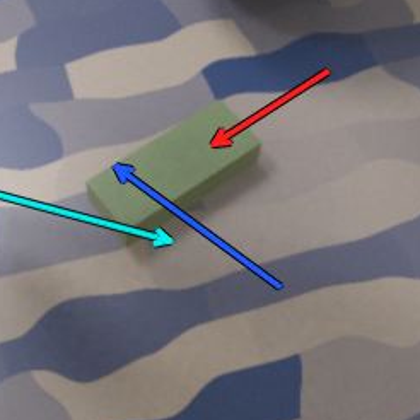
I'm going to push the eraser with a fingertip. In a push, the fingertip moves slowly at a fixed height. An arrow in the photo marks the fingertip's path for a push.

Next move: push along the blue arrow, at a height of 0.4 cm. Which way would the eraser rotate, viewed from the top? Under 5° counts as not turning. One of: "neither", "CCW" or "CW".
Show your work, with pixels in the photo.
The push goes from (279, 286) to (116, 167).
In the photo, it goes mostly left.
The center of mass is at (174, 171).
The push's line passes below the center of mass.
Pushing left, below the center of mass, turns it clockwise.
Answer: CW
